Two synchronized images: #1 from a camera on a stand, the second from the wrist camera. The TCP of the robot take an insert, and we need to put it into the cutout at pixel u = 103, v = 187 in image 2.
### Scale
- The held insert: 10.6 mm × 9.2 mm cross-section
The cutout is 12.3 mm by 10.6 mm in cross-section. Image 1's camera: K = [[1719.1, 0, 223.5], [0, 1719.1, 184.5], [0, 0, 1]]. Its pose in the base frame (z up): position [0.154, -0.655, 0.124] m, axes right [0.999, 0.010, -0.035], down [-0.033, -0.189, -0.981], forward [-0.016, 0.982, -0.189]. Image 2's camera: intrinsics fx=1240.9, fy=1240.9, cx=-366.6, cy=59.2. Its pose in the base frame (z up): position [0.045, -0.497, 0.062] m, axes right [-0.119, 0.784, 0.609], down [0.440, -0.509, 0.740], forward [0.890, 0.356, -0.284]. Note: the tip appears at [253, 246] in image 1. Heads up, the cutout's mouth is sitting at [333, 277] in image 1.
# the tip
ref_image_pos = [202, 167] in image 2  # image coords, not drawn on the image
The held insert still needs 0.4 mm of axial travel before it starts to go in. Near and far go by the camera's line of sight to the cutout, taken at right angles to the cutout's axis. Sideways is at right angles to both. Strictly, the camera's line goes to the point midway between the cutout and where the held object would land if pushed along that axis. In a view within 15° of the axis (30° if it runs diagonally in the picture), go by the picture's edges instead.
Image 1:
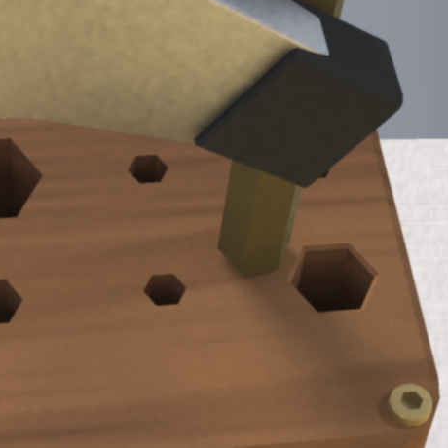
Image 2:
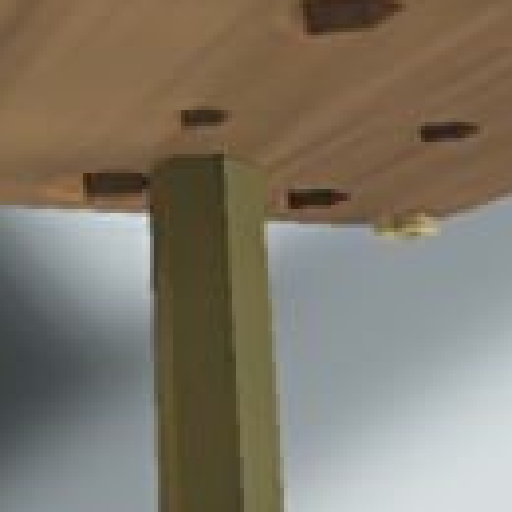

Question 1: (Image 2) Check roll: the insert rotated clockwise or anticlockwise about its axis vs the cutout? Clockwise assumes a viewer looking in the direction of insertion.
anticlockwise
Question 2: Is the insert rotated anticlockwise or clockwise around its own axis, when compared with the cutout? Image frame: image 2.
anticlockwise
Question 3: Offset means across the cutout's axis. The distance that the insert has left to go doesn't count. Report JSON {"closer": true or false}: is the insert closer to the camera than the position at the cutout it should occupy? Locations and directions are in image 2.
{"closer": true}
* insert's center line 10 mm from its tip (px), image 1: [261, 206]
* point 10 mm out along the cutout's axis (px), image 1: [341, 235]
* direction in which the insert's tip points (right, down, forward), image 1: [-0.10, 0.59, 0.80]
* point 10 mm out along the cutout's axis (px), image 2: [110, 279]
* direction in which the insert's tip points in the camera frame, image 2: [0.10, -0.94, 0.33]
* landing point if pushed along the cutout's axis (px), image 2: [202, 163]
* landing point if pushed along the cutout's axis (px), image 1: [253, 248]
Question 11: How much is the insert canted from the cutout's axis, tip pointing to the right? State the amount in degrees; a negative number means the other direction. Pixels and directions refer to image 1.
-1.7
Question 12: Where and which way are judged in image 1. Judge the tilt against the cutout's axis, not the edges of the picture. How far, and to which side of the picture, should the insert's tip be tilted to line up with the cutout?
1.7° to the right
